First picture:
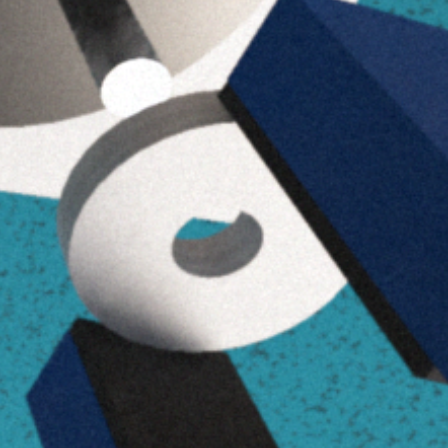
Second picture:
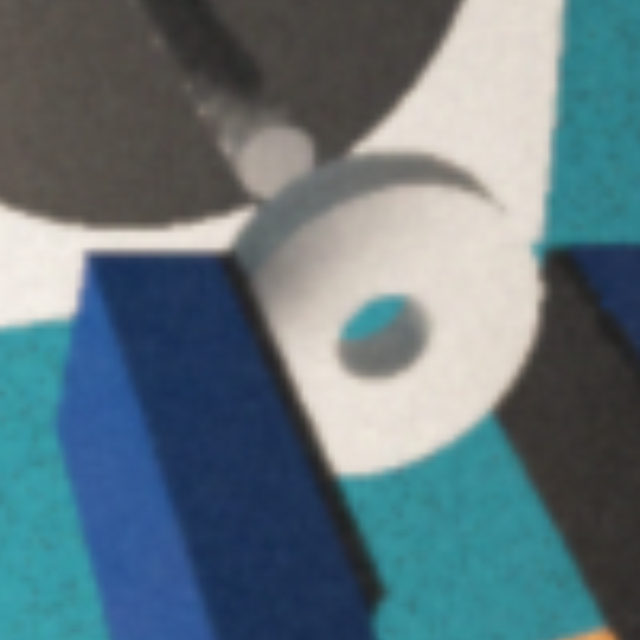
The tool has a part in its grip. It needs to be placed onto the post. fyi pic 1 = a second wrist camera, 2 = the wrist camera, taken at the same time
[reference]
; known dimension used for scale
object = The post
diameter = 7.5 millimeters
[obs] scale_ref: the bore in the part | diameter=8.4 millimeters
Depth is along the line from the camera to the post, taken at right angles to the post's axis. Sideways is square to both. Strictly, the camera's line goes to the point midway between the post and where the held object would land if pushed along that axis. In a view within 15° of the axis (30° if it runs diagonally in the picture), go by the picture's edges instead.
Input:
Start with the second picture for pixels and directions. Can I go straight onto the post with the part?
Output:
Yes. It's lined up and straight, so push it straight on.
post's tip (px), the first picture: (136, 88)
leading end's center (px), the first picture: (197, 205)
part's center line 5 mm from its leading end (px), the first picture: (213, 236)
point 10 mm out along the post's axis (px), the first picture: (160, 136)
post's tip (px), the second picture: (277, 162)
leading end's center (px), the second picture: (360, 296)
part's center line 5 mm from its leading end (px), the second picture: (380, 330)
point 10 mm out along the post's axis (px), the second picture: (311, 216)
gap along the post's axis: 0.0226 m
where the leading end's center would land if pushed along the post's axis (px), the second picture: (277, 164)
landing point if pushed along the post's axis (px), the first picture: (138, 88)
